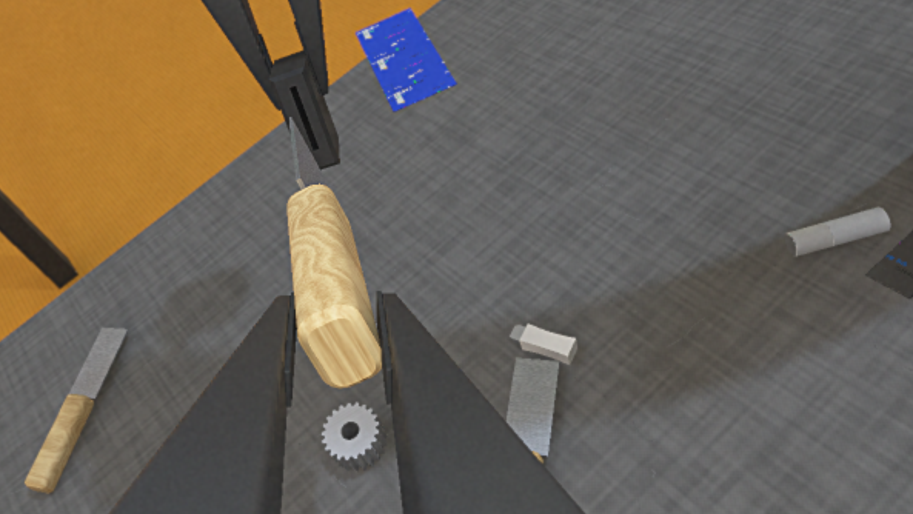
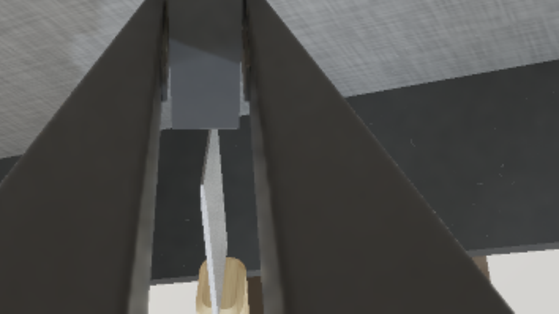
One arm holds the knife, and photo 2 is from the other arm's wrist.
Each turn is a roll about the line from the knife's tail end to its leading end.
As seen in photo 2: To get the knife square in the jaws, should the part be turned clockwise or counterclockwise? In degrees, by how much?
counterclockwise, 25°
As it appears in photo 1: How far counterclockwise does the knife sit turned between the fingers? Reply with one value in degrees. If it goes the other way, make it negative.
25
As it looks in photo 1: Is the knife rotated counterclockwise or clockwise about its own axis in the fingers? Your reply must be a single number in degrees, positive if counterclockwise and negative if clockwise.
25
